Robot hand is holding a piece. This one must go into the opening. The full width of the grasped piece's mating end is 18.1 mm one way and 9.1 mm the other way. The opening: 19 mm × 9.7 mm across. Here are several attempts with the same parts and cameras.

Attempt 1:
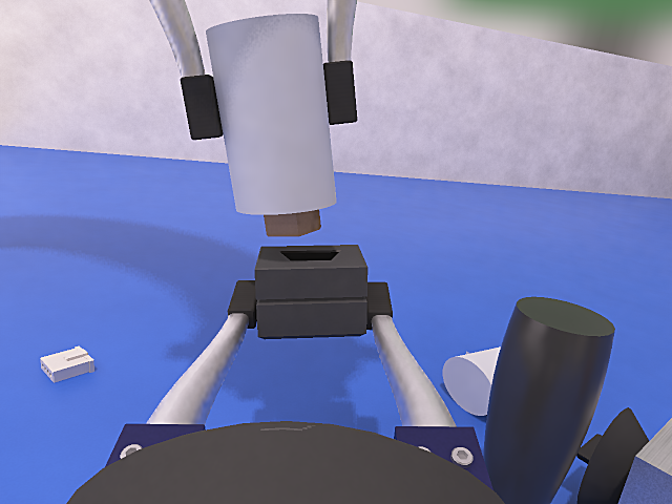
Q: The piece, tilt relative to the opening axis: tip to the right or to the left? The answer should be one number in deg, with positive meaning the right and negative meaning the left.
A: 6
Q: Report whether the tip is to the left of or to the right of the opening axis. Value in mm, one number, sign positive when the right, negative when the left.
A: -7
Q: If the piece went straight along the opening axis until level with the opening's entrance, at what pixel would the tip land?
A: (290, 255)
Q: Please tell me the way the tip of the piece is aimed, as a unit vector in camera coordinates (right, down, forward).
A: [0.10, 0.95, 0.29]

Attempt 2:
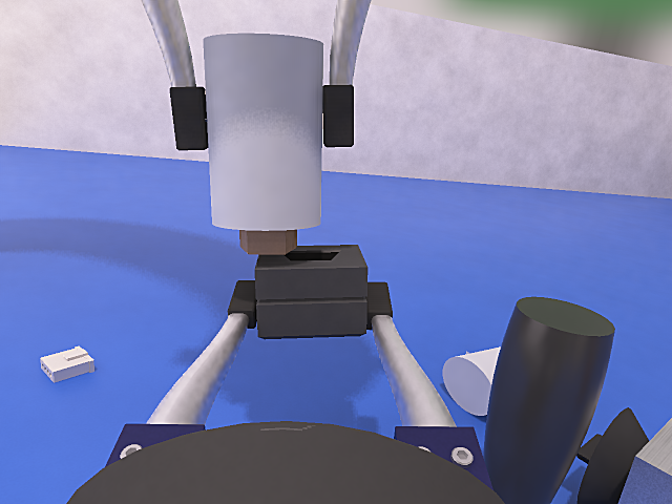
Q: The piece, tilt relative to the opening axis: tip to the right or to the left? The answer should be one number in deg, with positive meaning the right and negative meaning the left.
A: -1
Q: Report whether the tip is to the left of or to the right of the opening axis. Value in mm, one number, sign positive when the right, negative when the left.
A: -13
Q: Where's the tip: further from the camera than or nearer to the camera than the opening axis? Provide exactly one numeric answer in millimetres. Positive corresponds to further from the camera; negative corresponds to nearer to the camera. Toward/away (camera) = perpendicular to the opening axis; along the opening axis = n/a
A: -3
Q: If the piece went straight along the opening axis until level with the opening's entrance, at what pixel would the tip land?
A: (268, 259)
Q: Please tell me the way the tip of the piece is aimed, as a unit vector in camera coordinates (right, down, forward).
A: [-0.02, 0.97, 0.24]

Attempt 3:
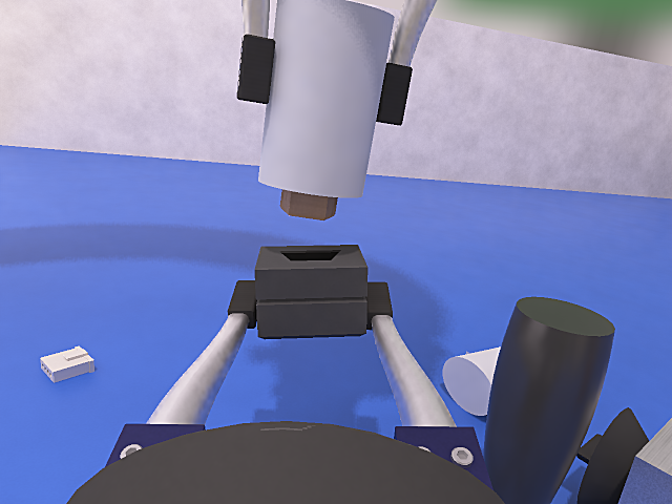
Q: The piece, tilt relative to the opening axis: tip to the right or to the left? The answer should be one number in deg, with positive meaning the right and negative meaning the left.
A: -9
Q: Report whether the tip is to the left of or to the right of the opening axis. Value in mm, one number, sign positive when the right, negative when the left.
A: -1
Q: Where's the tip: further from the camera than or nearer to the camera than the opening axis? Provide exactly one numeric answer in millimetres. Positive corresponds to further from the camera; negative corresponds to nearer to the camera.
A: 2
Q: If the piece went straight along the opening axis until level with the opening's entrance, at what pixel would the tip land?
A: (307, 253)
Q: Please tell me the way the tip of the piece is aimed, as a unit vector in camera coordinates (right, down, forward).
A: [-0.15, 0.95, 0.28]
